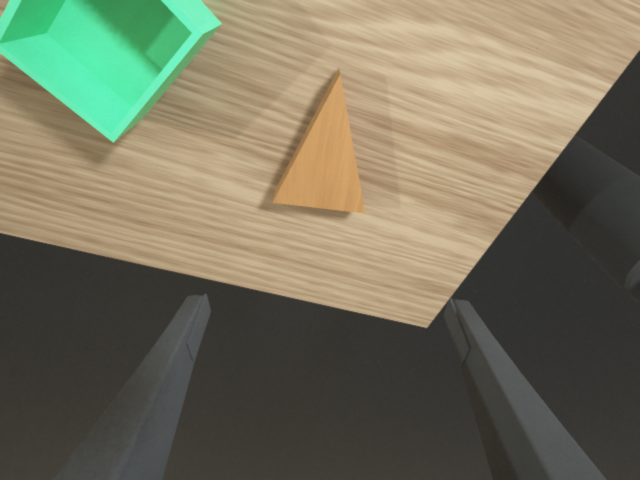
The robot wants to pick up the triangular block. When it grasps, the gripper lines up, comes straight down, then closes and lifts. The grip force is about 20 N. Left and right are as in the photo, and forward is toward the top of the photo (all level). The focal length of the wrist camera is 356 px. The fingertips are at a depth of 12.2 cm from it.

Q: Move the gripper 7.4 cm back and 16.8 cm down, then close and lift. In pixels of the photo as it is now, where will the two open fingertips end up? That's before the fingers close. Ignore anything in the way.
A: (276, 215) and (371, 217)

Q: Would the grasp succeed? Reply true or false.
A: false

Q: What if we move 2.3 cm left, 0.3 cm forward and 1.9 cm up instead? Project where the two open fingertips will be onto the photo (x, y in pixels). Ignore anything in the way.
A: (114, 342) and (389, 347)
